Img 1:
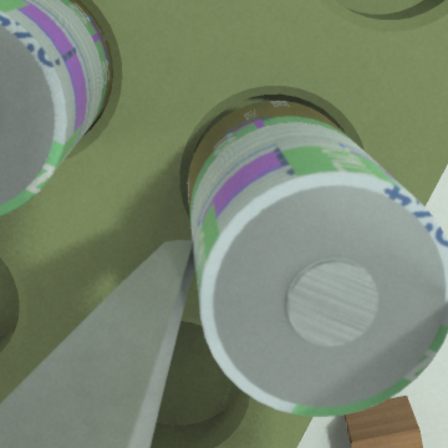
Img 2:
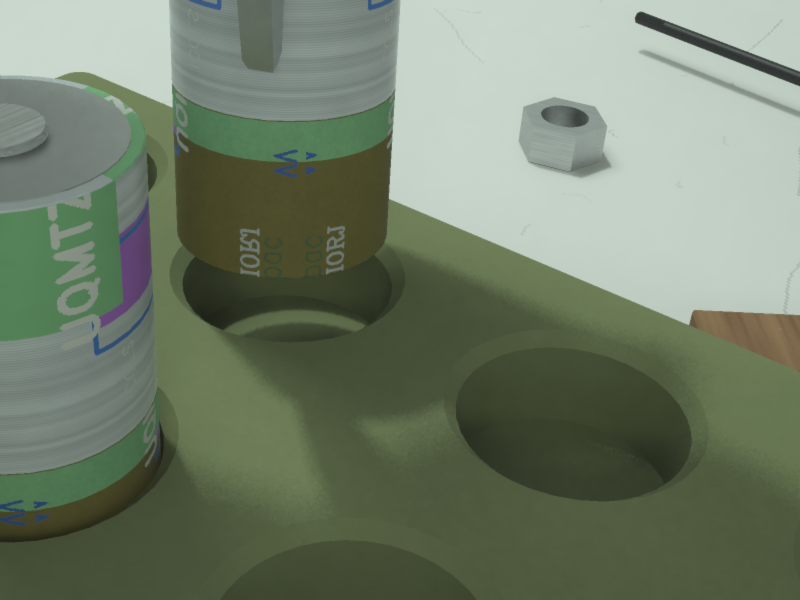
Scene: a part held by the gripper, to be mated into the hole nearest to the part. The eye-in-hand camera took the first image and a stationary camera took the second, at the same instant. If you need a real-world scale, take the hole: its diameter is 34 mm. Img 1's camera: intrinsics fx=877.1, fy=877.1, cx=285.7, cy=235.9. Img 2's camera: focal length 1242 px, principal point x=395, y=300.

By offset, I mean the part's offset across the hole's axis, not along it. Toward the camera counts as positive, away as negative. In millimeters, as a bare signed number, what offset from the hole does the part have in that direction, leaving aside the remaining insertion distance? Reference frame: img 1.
1.0
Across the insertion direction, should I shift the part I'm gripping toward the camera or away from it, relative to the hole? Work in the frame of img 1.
I should shift it away from the camera.
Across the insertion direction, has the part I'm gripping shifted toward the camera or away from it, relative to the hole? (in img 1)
It has shifted toward the camera.
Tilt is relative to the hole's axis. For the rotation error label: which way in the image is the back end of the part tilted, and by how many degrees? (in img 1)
Right, 4.6°
